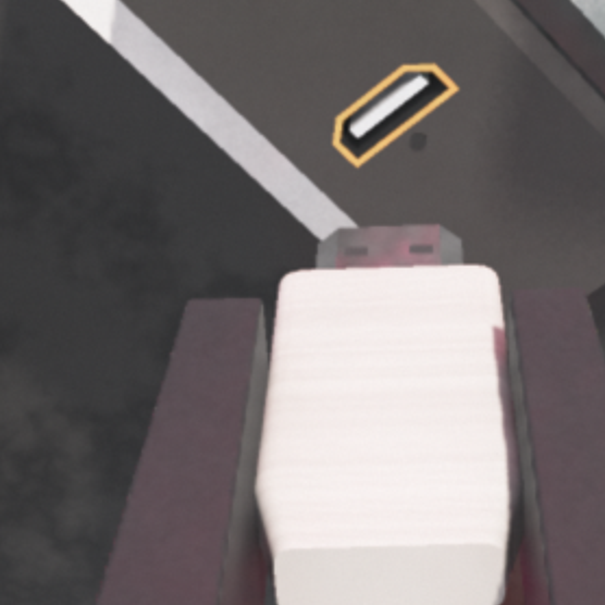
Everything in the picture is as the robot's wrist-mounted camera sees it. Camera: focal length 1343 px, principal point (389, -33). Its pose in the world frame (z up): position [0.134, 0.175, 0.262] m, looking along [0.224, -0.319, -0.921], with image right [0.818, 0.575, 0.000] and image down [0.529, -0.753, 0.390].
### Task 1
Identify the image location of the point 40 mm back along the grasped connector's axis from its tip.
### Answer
(389, 572)

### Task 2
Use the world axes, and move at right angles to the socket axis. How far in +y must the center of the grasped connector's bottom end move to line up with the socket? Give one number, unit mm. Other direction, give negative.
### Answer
-1.3

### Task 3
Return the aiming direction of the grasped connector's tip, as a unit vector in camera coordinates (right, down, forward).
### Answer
[0.00, -0.39, 0.92]

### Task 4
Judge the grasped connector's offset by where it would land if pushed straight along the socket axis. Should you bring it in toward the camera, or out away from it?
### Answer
Out away from it

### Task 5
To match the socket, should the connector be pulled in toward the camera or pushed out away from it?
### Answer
Pushed out

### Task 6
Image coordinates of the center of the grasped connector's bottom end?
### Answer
(389, 244)

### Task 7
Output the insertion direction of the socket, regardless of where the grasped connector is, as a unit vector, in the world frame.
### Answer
[0.00, 0.00, -1.00]

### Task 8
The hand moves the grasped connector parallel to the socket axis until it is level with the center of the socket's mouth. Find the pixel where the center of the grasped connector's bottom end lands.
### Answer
(389, 98)

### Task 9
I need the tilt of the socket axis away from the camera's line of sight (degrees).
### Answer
29 deg

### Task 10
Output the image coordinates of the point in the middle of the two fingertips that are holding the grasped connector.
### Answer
(389, 386)

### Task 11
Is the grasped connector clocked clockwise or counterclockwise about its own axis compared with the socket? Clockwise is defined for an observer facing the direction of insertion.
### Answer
Clockwise

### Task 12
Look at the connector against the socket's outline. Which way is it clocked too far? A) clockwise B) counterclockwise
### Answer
A

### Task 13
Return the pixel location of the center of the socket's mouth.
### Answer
(388, 110)

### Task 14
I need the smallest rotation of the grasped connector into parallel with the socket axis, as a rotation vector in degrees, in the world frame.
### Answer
[0, 0, 0]
